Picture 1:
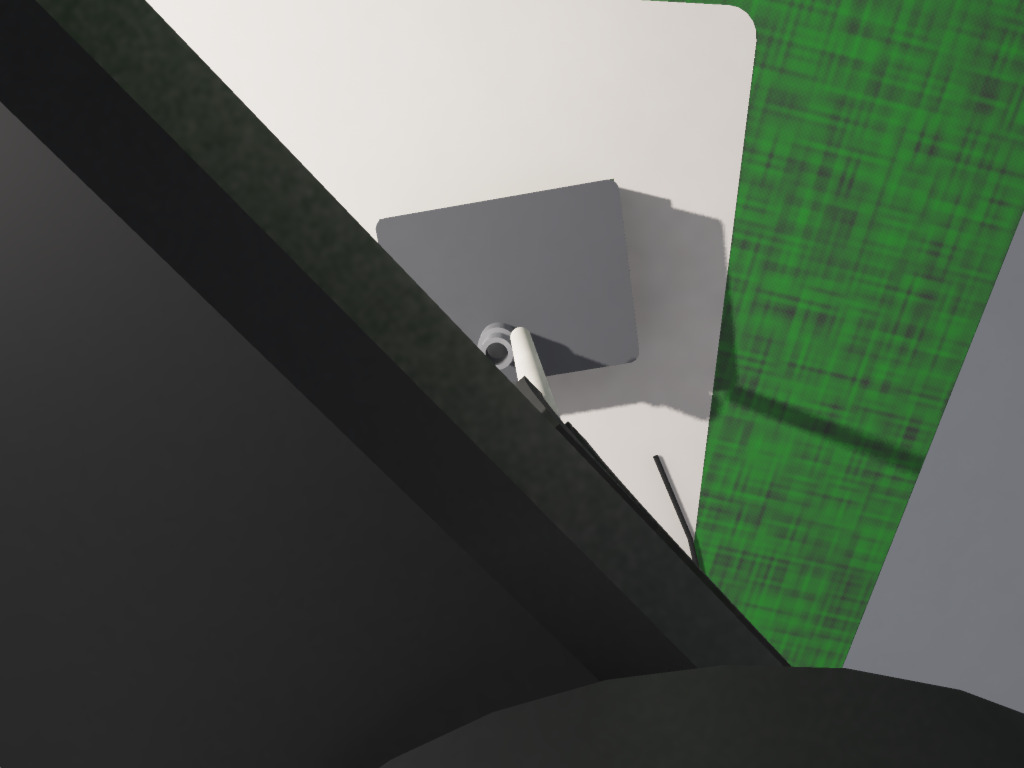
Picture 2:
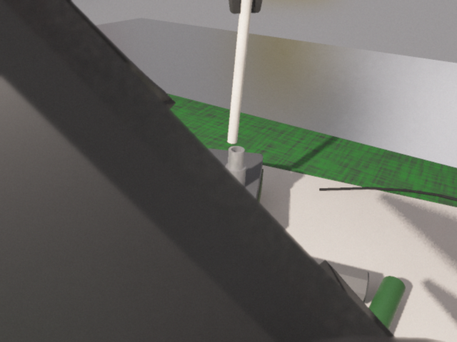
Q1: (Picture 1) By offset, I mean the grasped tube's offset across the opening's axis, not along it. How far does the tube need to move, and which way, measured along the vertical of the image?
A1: 7 mm toward the bottom

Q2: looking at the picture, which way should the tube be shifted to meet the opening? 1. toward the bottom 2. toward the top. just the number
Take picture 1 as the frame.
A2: 1

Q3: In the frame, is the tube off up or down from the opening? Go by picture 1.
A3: up

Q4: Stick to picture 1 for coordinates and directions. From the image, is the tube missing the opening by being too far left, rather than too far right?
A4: No

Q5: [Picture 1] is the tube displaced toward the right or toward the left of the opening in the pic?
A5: toward the right

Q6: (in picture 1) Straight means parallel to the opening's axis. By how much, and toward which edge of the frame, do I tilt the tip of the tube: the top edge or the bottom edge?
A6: 2.8° toward the bottom edge

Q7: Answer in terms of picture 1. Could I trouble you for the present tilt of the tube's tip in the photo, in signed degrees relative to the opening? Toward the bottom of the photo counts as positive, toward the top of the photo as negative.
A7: -2.8°

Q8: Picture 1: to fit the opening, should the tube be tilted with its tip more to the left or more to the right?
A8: right

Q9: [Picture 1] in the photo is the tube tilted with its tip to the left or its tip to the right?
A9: left
